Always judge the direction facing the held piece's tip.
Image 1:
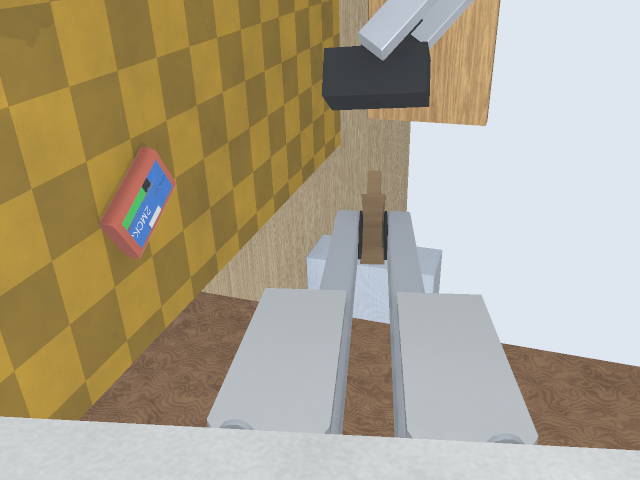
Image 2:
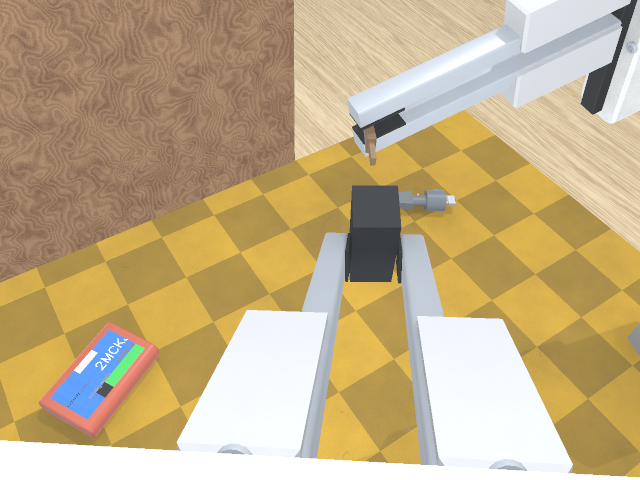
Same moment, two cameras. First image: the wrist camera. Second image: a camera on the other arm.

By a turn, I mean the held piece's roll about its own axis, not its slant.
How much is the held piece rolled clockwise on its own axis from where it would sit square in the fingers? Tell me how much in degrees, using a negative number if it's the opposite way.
11
